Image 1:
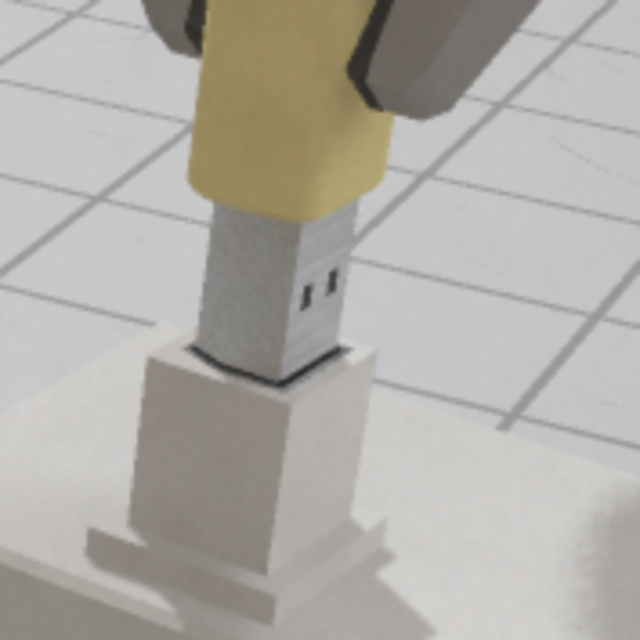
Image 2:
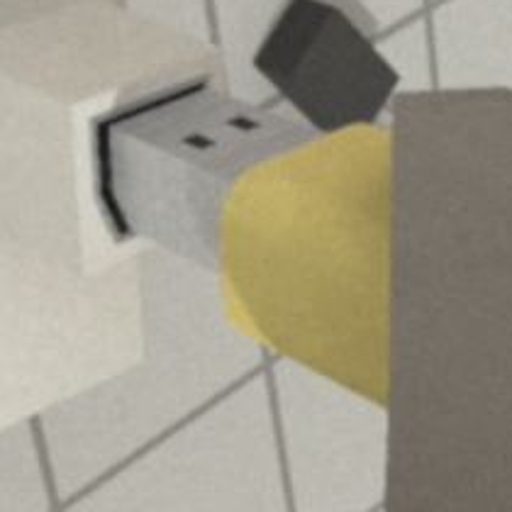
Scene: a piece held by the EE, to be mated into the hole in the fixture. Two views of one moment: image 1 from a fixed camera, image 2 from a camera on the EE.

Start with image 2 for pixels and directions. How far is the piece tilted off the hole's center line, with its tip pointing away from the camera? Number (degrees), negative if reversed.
0
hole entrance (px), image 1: [263, 352]
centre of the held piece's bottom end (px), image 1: [261, 351]
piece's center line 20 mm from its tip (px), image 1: [301, 67]
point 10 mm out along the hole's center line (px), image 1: [282, 214]
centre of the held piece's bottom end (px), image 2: [160, 160]
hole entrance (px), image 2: [154, 161]
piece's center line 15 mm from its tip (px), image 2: [336, 241]
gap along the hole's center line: 0.2 mm
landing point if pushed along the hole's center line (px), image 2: [158, 159]
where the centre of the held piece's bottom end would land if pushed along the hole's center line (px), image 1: [260, 354]
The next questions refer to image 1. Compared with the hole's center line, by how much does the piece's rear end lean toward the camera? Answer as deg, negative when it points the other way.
0
